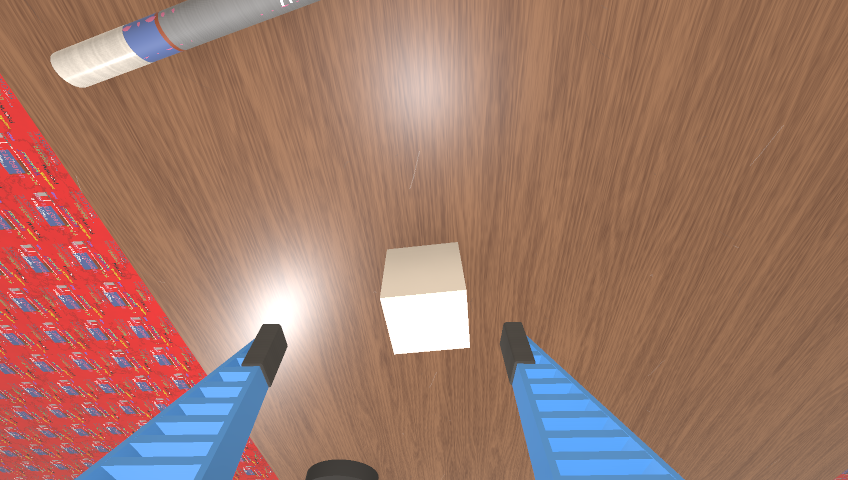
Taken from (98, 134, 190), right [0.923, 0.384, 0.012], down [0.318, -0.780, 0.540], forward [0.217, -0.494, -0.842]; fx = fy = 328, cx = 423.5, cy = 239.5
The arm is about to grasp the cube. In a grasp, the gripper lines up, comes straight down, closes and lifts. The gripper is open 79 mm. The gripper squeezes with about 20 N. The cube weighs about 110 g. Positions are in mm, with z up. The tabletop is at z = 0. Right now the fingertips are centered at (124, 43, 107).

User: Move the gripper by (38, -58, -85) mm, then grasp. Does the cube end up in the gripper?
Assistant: Yes
